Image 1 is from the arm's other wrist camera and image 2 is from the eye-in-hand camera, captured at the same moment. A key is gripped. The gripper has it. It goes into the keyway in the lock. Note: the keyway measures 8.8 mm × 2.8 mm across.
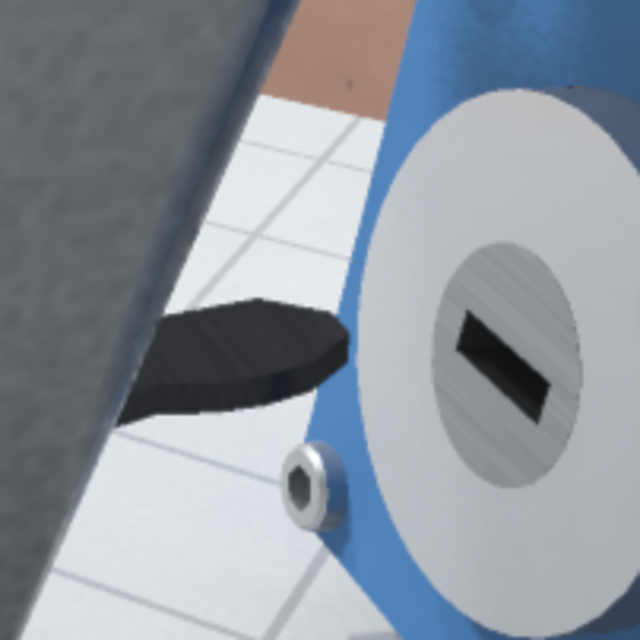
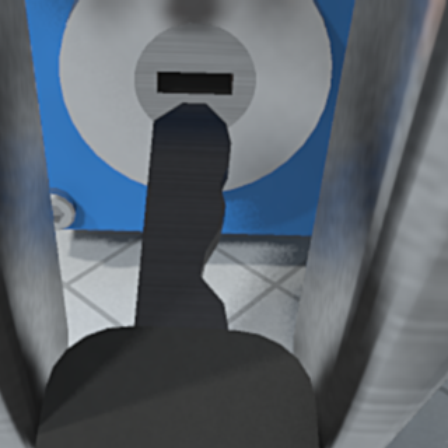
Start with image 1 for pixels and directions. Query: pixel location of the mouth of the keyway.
(502, 365)
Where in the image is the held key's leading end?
(339, 337)
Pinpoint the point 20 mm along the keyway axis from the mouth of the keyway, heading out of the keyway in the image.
(167, 388)
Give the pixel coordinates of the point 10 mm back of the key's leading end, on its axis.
(164, 369)
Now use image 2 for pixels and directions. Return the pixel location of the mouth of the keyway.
(195, 83)
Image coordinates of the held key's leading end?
(194, 110)
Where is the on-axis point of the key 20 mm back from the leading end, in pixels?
(186, 259)
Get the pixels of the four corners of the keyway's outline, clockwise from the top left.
(156, 70), (234, 72), (232, 95), (156, 93)
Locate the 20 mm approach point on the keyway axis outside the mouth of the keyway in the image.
(193, 186)
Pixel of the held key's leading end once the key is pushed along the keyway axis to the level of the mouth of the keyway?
(194, 62)
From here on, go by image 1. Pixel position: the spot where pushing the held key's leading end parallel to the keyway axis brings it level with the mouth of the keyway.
(513, 325)
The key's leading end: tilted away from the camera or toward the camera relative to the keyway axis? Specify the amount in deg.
6° toward
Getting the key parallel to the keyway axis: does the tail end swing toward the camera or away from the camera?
Toward
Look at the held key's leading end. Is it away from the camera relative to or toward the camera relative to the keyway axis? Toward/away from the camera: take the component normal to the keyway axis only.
Toward
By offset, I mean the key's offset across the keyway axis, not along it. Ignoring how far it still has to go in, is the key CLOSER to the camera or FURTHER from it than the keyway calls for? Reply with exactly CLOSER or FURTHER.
CLOSER
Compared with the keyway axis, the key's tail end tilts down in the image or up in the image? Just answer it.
Down
